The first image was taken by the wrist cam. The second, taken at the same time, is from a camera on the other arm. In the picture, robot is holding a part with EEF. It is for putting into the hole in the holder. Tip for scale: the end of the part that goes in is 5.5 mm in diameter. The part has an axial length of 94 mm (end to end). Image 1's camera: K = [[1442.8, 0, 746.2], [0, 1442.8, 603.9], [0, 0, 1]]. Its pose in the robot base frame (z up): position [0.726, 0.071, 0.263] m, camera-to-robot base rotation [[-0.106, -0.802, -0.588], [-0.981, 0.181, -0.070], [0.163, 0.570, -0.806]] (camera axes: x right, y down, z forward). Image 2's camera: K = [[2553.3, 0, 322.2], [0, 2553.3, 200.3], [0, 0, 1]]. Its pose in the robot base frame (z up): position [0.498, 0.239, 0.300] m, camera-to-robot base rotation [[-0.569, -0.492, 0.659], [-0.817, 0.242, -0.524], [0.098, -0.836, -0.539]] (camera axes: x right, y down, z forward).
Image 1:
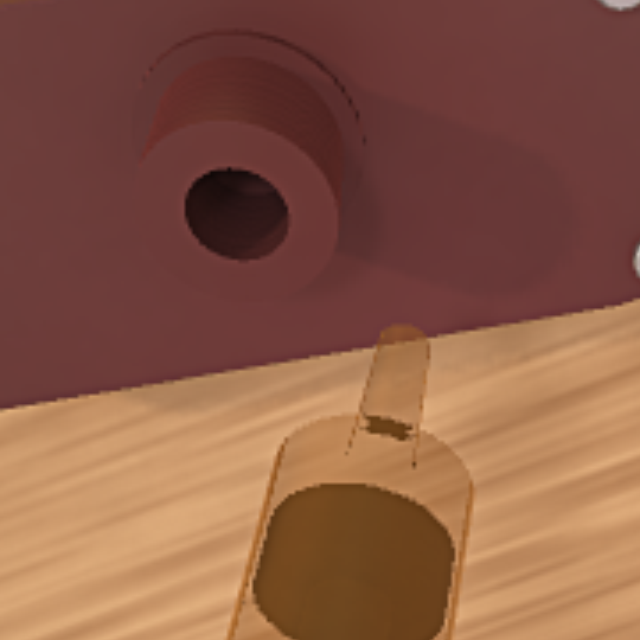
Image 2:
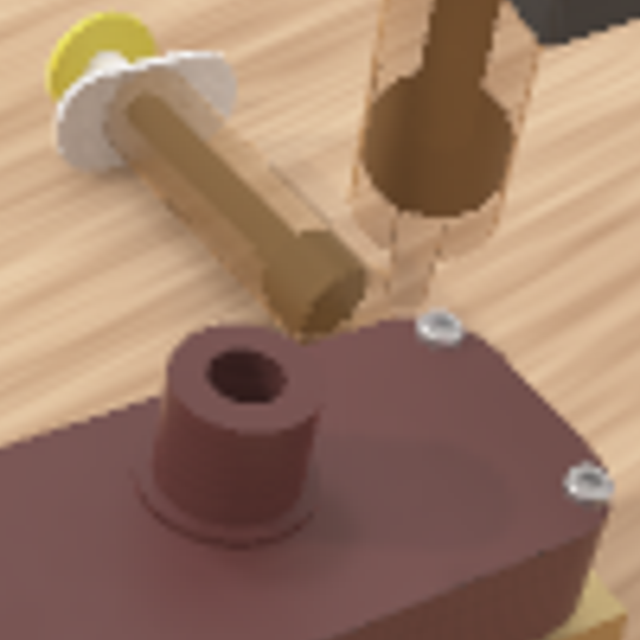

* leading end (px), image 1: (405, 343)
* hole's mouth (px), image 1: (237, 215)
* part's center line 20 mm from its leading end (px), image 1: (369, 513)
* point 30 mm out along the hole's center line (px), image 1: (203, 395)
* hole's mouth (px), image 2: (246, 376)
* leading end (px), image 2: (405, 294)
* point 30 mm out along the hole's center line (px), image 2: (287, 166)
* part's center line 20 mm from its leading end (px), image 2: (429, 182)
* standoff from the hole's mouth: 14 mm
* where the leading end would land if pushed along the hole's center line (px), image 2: (383, 387)
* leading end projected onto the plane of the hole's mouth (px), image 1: (405, 267)

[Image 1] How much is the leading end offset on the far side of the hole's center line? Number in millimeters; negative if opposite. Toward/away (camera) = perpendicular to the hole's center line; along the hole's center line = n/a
3

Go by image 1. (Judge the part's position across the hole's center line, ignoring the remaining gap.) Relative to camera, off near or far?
Far

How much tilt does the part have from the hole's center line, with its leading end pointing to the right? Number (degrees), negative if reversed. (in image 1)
7

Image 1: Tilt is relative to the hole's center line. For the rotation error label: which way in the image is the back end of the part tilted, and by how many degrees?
Left, 7°

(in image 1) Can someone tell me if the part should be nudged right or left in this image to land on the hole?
It should be nudged left.

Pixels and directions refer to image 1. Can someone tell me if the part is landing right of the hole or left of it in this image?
It's landing right of it.

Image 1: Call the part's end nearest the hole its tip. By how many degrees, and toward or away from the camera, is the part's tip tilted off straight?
13 degrees, toward the camera.

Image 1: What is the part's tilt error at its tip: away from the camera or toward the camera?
The tip is off by 13° toward the camera.

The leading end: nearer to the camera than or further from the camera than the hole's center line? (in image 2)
further

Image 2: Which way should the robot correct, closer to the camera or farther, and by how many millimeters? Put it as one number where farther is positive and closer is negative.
-3 mm
